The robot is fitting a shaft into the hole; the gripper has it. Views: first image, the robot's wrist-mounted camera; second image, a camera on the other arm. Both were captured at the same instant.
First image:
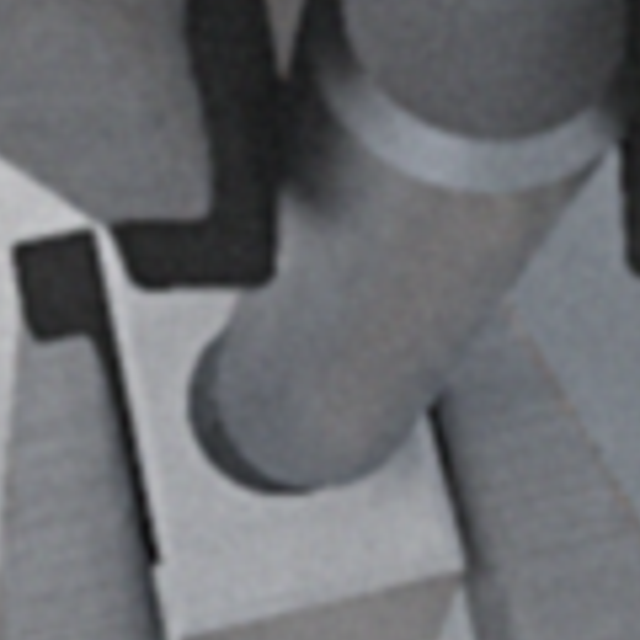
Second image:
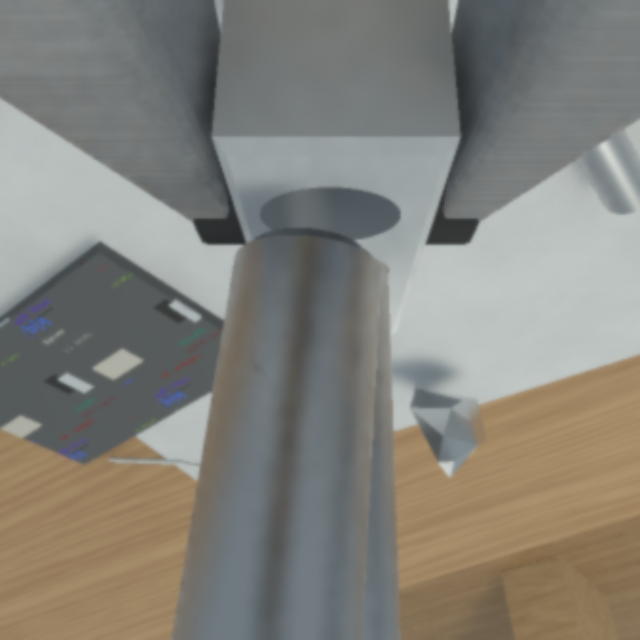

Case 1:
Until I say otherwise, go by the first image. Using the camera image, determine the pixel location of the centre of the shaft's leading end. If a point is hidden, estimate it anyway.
(316, 392)

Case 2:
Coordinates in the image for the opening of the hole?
(285, 399)

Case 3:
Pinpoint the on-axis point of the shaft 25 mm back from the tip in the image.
(345, 326)

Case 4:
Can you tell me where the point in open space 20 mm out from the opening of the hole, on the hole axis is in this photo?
(282, 337)

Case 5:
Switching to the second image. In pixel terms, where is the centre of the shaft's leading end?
(309, 252)

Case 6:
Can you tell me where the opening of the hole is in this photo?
(330, 216)

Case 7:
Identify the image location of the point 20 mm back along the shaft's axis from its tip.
(292, 409)

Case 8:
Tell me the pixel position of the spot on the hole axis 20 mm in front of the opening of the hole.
(329, 365)

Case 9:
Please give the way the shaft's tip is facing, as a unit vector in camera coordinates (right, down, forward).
[0.08, -0.87, 0.49]

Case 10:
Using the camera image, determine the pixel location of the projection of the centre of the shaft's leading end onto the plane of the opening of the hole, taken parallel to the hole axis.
(310, 212)

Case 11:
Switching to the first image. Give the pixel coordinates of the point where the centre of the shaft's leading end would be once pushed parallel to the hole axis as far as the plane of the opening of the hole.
(316, 408)

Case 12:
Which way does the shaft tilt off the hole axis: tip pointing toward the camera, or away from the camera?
Away

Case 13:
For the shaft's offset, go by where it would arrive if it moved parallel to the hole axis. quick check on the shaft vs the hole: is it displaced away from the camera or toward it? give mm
toward the camera, 1 mm

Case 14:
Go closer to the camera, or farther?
Farther.

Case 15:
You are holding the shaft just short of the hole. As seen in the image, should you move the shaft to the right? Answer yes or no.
No

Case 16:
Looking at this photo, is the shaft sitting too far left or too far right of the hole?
It's sitting too far right.

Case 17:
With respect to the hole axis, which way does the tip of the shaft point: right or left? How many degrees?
5° left

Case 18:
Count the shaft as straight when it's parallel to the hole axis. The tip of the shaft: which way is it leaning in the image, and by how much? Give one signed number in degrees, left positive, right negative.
5°
